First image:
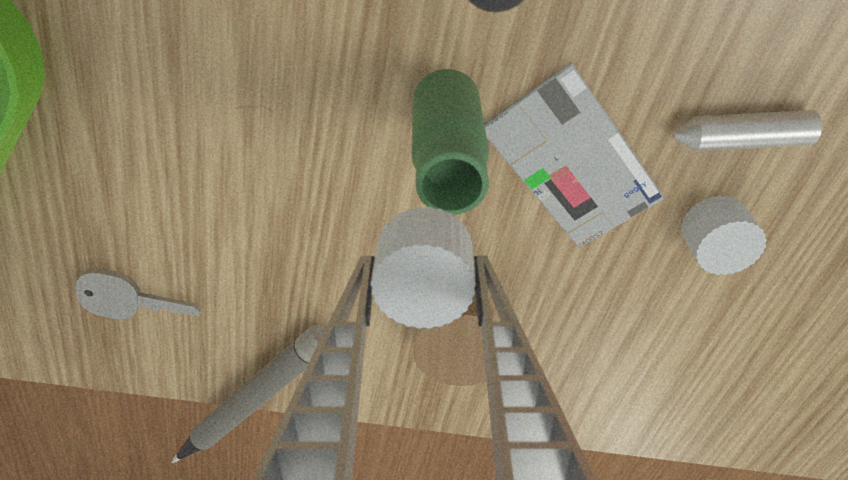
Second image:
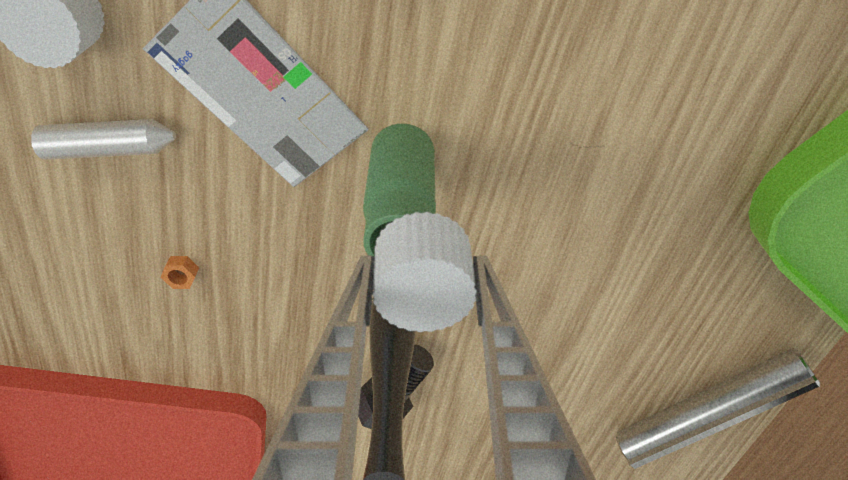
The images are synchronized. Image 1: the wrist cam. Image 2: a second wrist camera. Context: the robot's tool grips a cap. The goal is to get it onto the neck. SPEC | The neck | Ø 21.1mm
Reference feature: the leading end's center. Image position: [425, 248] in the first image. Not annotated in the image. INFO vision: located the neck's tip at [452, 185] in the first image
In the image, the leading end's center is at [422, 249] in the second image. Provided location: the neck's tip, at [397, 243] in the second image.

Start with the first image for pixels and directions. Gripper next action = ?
Tilt the cap's rear end 4° farther from the camera, pivoting on its leading end. Move the cap 8.2 mm right and 9.8 mm closer to the camera. Then guide it straight on.
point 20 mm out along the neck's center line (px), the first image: [455, 225]
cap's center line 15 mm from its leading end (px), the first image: [423, 280]
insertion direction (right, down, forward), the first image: [0.00, -0.59, 0.81]
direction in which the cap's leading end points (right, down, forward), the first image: [0.03, -0.54, 0.84]
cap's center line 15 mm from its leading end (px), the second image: [424, 288]
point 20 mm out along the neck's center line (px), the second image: [395, 286]
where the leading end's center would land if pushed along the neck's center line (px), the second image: [422, 216]
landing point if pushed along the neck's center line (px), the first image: [425, 215]
